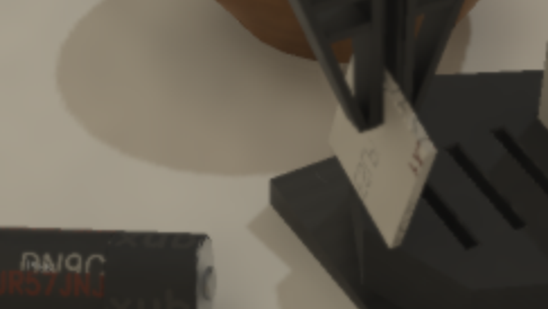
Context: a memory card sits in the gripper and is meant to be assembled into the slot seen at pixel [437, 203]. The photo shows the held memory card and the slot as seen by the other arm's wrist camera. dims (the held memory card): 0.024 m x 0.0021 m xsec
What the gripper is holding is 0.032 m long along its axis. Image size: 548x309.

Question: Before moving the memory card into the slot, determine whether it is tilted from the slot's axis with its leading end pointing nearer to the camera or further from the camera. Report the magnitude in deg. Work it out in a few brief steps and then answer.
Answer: If it were straight, the memory card would be seen about 46° from end-on
It's seen about 32° from end-on
Its rear end leans 46 - 32 = 14° nearer to the camera, so its leading end points further from the camera
Answer: 14 degrees further

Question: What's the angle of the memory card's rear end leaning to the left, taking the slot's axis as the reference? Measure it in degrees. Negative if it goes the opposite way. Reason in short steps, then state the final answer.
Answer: Leading end at (363, 192)
30 mm back along its center line: (394, 101)
If it were straight, that would be at (365, 63)
The difference has a component of 30.2 px to the right
At about 6.11 px/mm, that's 30.2 / 6.11 = 4.9 mm
Its rear end leans asin(4.9 / 30) = 9° that way, so its leading end points to the left
Answer: -9

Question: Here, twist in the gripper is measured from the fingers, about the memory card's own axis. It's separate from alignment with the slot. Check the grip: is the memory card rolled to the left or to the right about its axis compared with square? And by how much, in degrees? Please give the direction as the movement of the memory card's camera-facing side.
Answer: 0 degrees

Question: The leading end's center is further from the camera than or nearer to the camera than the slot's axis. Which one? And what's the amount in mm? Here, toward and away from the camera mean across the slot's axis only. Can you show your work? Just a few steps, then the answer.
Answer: Leading end at (363, 192), slot at (437, 203)
Gap along the axis ≈ 6.0 mm
Pushed straight in, it lands at (363, 216)
Its miss has a component of 15.8 px nearer to the camera
Scale that way ≈ 3.84 px/mm
Offset = 15.8 / 3.84 = 4.1 mm
Answer: 4.1 mm nearer

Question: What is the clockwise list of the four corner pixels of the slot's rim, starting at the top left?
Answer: (398, 165), (410, 161), (478, 243), (466, 248)

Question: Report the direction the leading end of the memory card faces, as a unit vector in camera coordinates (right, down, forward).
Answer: [-0.29, 0.46, 0.84]

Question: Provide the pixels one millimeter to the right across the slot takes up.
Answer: 5.4
